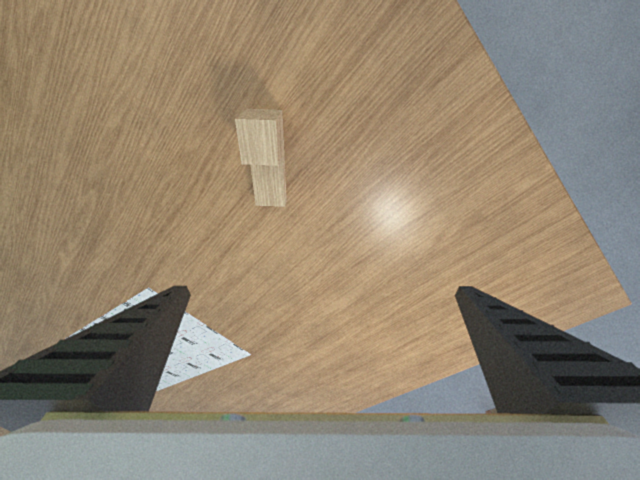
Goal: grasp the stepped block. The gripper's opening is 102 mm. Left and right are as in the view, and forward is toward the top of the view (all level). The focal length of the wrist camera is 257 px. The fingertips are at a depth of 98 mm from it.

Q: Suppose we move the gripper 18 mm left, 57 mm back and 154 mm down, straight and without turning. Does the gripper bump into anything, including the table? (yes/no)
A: no

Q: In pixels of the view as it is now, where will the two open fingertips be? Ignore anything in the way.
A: (252, 212) and (355, 212)

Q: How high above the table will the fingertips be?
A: 26 mm

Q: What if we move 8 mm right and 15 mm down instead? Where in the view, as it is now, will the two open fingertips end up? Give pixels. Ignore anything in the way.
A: (221, 264) and (460, 264)

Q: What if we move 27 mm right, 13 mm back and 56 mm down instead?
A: (281, 233) and (457, 233)
